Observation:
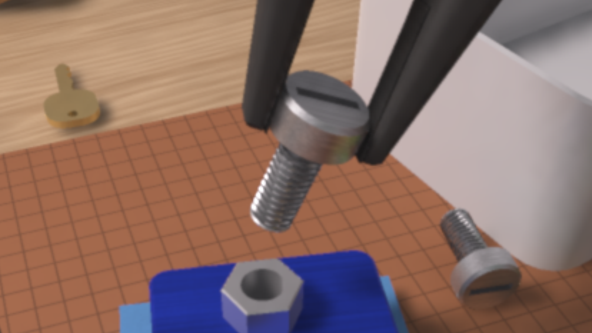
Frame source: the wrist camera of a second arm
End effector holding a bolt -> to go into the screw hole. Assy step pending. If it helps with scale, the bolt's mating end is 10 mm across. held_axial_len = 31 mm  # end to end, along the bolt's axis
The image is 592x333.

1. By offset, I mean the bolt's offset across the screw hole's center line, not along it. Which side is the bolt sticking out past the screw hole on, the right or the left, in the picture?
right
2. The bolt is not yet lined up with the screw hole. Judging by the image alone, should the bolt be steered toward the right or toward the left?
Toward the left
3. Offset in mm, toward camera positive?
-5.1 mm
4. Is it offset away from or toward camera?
Away
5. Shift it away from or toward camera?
Toward
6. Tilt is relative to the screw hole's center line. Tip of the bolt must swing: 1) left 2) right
2
